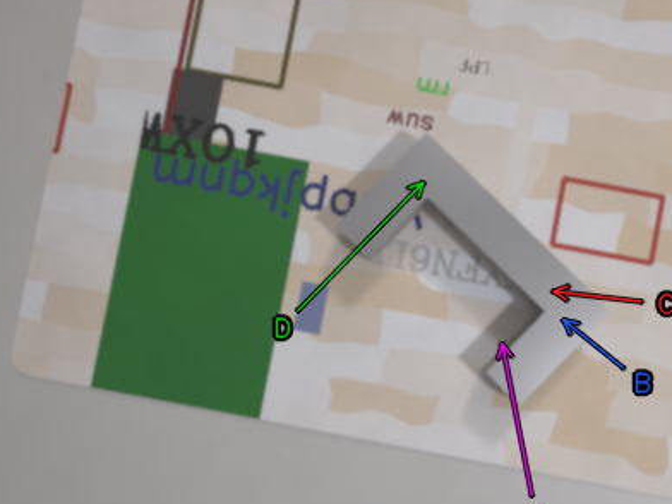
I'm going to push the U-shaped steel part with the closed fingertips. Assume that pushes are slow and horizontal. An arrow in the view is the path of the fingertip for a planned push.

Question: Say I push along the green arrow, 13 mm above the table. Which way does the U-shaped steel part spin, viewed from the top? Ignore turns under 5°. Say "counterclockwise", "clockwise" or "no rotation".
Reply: clockwise
